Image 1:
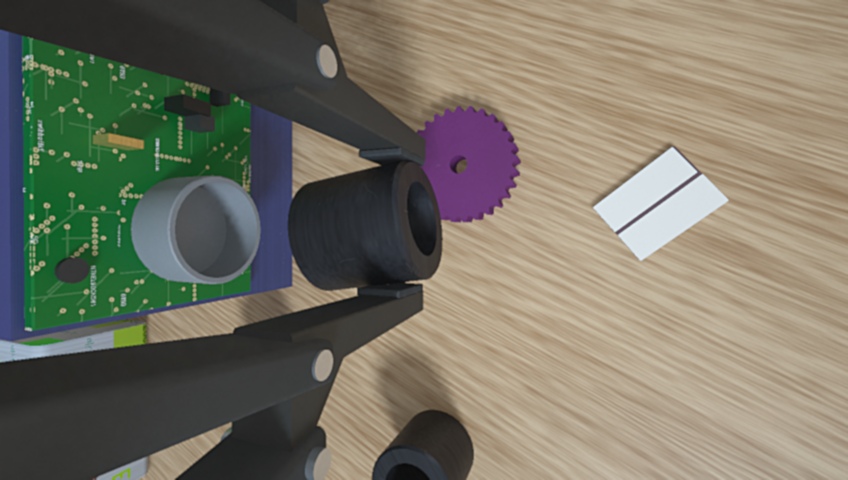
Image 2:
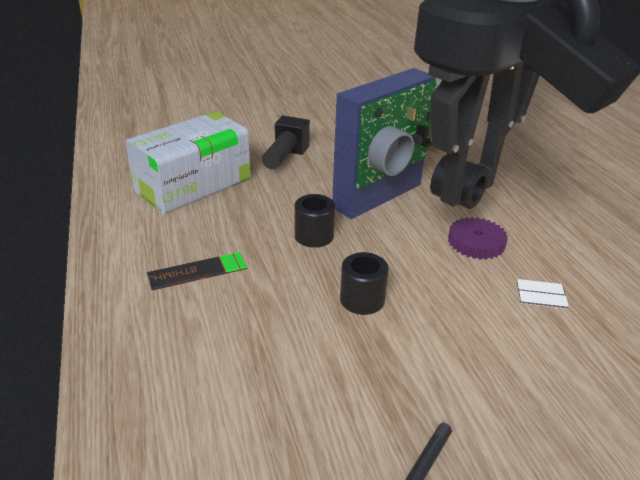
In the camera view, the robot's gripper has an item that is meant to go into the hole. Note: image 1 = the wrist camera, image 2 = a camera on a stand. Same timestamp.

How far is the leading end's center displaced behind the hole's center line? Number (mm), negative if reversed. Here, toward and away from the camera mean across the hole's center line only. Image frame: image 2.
-2.4
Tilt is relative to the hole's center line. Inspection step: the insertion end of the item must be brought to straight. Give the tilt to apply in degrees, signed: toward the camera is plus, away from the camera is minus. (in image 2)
-8°
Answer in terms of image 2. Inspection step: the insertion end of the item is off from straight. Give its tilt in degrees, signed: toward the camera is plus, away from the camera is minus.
8°
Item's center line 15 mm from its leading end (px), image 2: x=459, y=181
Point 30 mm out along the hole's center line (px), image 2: x=429, y=169
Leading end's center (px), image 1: x=325, y=235
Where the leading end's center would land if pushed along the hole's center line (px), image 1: x=215, y=234
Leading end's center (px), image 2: x=441, y=174
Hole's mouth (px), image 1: x=220, y=229
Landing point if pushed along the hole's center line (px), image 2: x=397, y=153
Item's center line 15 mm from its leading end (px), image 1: x=371, y=227
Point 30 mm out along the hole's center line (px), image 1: x=294, y=230
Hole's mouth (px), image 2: x=399, y=155
